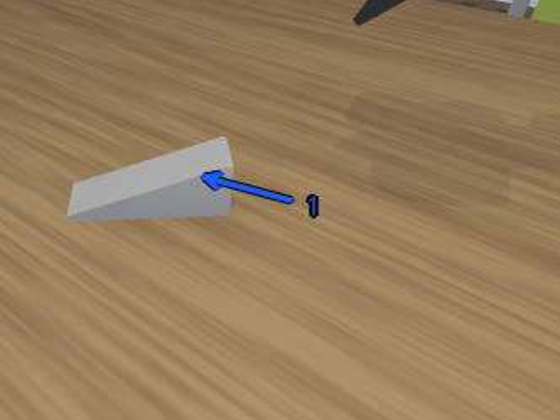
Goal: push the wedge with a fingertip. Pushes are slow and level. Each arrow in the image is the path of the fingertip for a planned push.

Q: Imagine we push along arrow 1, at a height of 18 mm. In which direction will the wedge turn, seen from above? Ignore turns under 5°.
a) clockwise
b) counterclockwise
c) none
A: c
